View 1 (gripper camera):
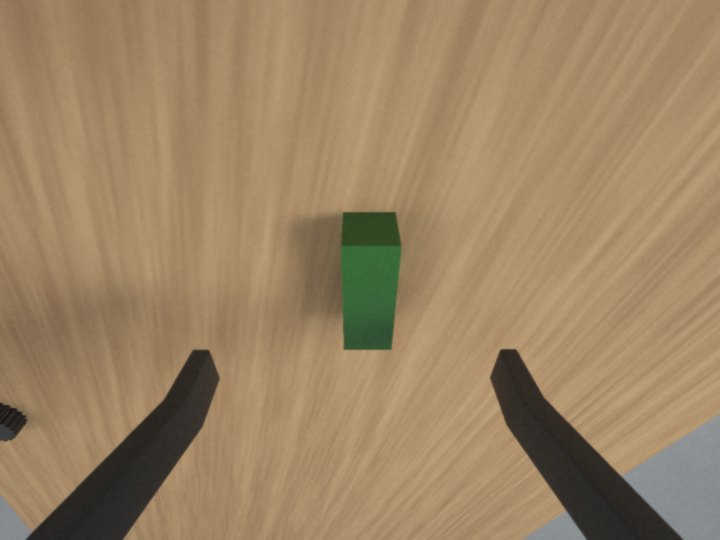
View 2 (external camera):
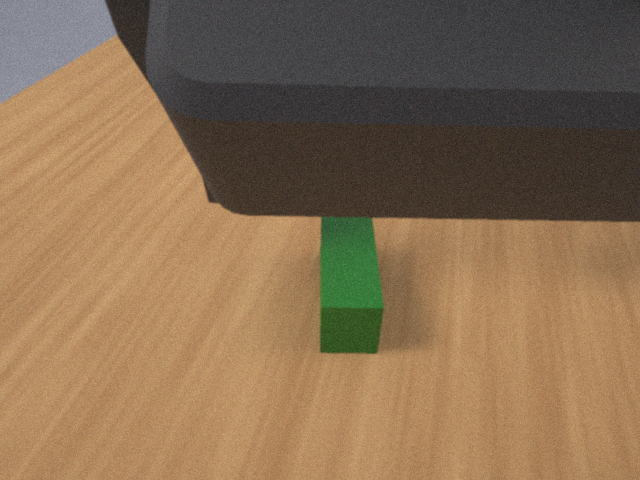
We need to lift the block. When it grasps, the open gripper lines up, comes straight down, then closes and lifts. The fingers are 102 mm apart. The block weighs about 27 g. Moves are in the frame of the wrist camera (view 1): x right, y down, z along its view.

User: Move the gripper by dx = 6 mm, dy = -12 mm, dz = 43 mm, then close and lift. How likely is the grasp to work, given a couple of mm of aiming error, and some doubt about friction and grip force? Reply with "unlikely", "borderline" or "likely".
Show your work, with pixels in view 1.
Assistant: Open fingertips: (263, 315) and (473, 315)
Their height above the table: 6 mm
Way in: clear.
The fingers overlap it by 18 mm from their tips.
Width at the pads: 21 mm
Once gripped, the pads press on it head-on.
Weight: about 27 g
Center of mass: (368, 284), 25 mm horizontally from the middle of where it's gripped
The pads can hold that.
Answer: likely

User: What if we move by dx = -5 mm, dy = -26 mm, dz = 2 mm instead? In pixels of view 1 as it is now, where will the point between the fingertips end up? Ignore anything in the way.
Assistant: (342, 291)

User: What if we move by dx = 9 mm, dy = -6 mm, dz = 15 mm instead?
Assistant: (378, 341)

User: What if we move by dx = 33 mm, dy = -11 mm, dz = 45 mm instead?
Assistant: (423, 318)

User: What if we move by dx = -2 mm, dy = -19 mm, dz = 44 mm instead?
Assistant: (351, 302)
